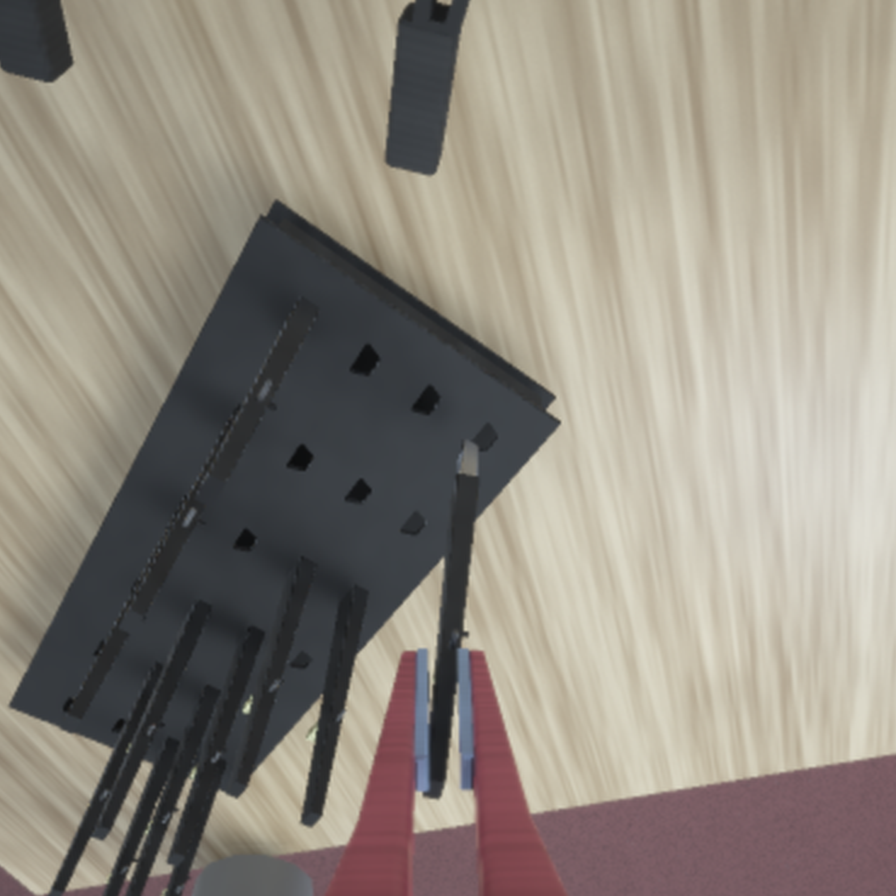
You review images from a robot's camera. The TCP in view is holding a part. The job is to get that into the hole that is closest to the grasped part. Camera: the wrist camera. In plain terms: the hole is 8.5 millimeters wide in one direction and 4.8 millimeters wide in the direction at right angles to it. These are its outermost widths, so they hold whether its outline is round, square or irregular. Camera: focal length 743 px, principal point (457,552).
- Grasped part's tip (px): (468,453)
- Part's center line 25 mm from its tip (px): (461,520)
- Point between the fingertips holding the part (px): (443,664)
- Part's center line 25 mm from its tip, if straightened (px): (468,511)
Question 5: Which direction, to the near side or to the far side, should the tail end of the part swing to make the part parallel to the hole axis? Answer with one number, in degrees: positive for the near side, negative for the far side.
6
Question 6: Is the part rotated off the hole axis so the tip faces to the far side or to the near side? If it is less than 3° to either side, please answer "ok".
Near side
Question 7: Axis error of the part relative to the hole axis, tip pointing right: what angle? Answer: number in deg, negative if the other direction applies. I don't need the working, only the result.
3
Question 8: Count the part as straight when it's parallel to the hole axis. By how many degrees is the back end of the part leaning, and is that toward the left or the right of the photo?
3°, toward the left.
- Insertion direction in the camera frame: [0.01, -0.60, 0.80]
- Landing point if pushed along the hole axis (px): (468,433)
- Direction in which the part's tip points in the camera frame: [0.07, -0.67, 0.74]
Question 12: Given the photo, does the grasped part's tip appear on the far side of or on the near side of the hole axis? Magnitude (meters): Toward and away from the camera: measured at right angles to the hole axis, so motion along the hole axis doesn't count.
0.002 m to the near side
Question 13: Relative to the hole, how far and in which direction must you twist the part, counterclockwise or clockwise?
Twist it 24° clockwise.
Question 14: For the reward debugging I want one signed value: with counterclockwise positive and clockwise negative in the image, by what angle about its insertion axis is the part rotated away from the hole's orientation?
24°
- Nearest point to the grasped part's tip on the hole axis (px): (485,459)
